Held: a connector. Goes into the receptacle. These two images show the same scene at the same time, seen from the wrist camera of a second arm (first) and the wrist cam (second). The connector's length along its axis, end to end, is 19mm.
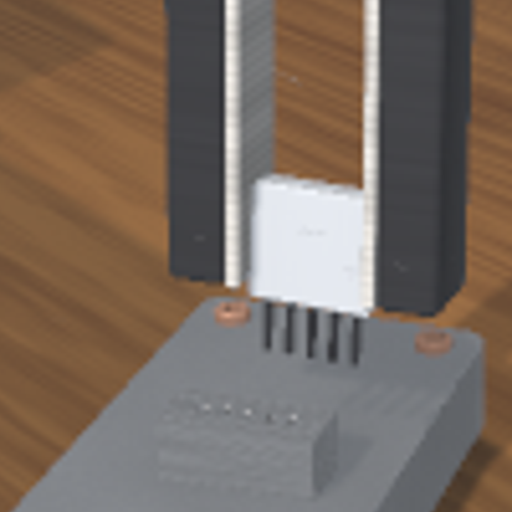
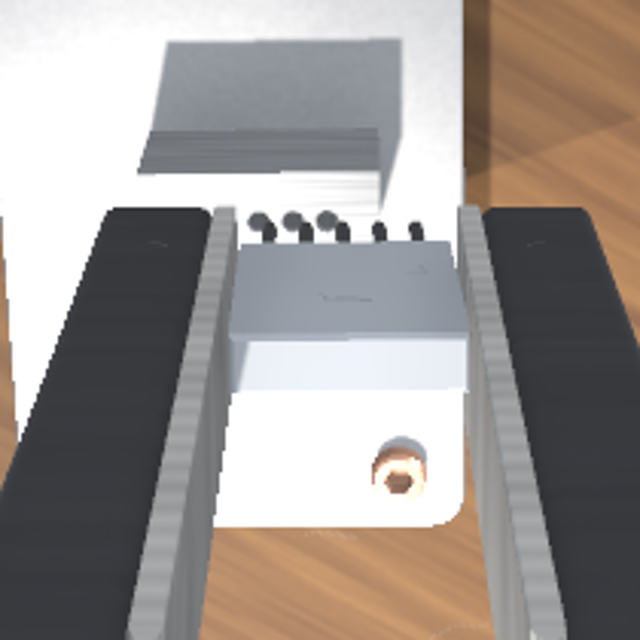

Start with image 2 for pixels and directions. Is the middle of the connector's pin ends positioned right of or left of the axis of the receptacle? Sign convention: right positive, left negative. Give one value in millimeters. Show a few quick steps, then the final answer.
Tip at (342, 227), receptacle at (259, 222)
Gap along the axis ≈ 6.5 mm
Pushed straight in, it lands at (343, 183)
Its miss has a component of 81.3 px right
Scale that way ≈ 13.45 px/mm
Offset = 81.3 / 13.45 = 6.0 mm
Final answer: 6.0
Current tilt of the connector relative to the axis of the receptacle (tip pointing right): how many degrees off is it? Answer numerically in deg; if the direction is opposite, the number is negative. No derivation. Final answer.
-1
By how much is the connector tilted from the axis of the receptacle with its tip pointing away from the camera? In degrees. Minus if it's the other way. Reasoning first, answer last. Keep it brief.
If it were straight, the connector would be seen about 29° from end-on
It's seen about 22° from end-on
Its back end leans 29 - 22 = 7° closer to the camera, so its tip points farther from the camera
Final answer: 7
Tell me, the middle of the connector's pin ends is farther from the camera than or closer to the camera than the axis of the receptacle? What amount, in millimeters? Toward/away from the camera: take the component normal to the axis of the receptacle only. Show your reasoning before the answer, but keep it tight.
Image 2: tip at (342, 227), receptacle at (259, 222)
Image 1: tip at (310, 357), receptacle at (247, 414)
Let g be the gap along the axis, d the offset away from image 2's camera, and s the offset to the right in image 2
s ≈ 6.0 mm
In image 2 it looks -0.4 mm out along the axis: 0.49 g + 0.87 d - 0.05 s = -0.4
In image 1 it looks 5.9 mm out along the axis: 0.88 g - 0.42 d - 0.23 s = 5.9
Solving: g = 6.5 mm, d = -3.8 mm
Final answer: Closer, 3.8 mm
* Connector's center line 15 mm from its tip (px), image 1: (317, 226)
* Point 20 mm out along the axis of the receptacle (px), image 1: (241, 248)
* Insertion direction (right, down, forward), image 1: [0.00, 0.92, 0.39]
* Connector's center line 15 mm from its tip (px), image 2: (347, 328)
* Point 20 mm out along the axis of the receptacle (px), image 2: (236, 387)
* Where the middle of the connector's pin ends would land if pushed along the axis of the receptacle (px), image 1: (311, 409)
